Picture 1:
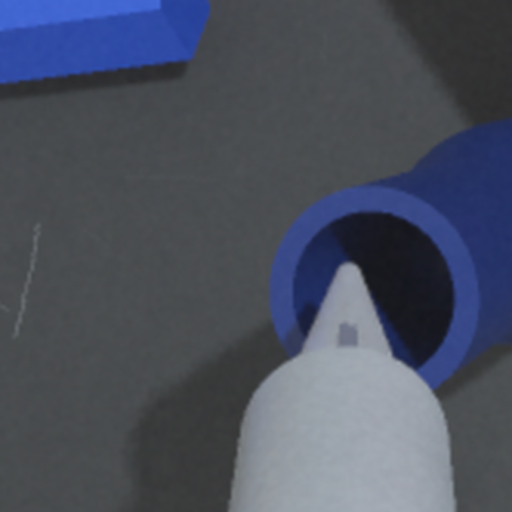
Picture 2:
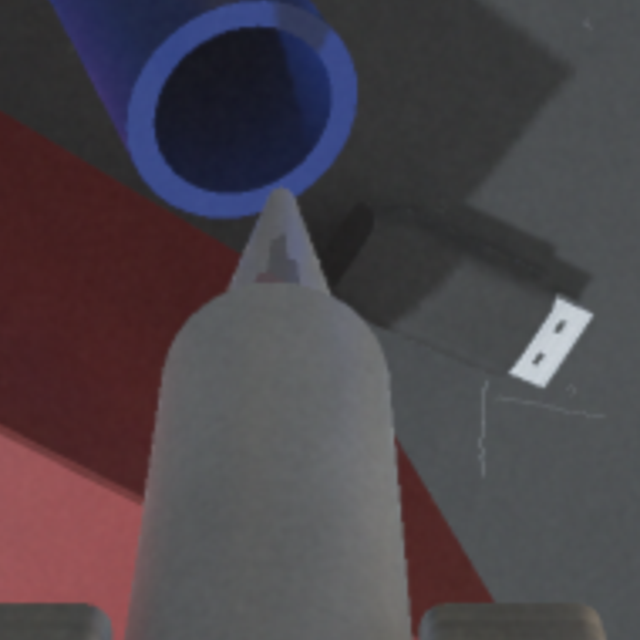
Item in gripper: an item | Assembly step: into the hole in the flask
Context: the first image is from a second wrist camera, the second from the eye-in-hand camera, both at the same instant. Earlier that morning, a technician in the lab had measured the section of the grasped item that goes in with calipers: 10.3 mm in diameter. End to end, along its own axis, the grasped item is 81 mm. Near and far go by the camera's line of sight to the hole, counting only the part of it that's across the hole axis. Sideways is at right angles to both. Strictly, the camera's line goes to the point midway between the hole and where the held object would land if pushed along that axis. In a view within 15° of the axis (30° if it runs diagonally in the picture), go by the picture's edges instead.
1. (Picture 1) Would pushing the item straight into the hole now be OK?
Not yet. Swing the item's tail end 19° toward the top of the picture and 9° to the far side, pivoting on its leading end. Shift the item 2 mm toward the bottom of the picture and 2 mm to the far side. Then guide it straight in.
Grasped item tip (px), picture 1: (348, 275)
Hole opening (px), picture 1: (372, 295)
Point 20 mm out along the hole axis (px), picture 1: (303, 329)
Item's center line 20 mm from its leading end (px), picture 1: (346, 371)
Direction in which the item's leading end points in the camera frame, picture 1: [0.00, -0.19, 0.98]
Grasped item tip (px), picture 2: (281, 200)
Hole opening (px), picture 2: (244, 111)
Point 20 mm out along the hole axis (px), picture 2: (324, 236)
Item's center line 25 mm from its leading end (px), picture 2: (277, 338)
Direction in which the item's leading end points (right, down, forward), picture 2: [0.00, -0.19, 0.98]
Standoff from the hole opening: 9 mm
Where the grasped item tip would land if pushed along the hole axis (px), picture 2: (245, 143)
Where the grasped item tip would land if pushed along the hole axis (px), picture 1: (378, 262)

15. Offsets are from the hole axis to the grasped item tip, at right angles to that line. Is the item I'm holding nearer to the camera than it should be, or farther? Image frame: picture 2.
It's farther than it should be.
